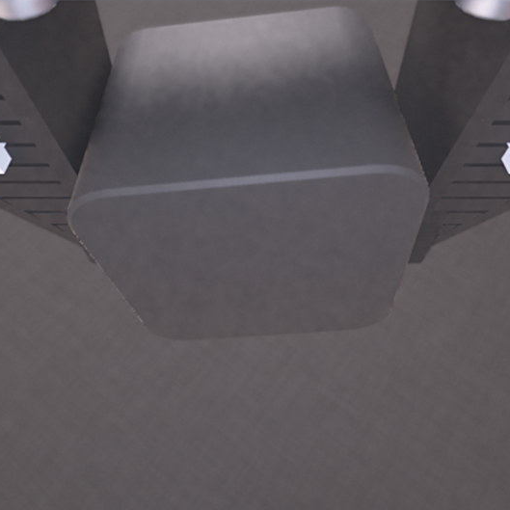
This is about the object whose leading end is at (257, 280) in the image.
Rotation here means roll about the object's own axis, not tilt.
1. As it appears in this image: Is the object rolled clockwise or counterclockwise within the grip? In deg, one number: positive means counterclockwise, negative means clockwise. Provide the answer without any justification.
6

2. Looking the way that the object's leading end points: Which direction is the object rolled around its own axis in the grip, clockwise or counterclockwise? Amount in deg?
6° clockwise

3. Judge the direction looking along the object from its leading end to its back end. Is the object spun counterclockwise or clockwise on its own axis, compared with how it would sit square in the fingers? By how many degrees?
6° counterclockwise
